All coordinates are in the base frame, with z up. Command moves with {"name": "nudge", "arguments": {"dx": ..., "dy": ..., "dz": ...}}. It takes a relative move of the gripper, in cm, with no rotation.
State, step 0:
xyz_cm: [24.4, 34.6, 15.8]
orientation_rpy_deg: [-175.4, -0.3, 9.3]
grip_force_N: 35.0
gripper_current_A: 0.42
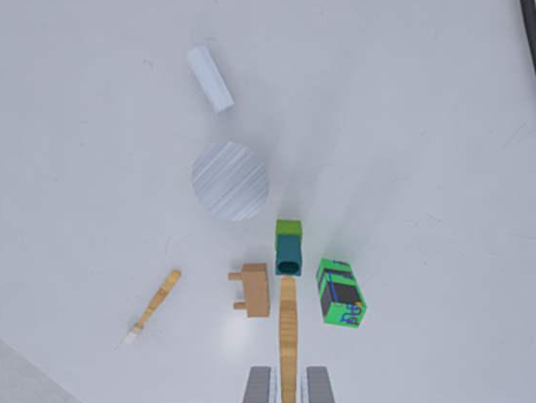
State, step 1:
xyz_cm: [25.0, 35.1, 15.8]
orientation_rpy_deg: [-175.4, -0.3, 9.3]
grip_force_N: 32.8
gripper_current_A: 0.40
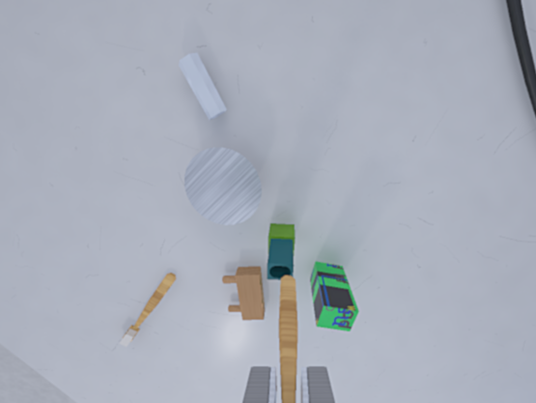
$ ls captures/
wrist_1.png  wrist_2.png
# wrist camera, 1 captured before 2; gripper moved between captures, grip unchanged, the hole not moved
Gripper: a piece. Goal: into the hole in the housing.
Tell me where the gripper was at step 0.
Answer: [24.4, 34.6, 15.8]
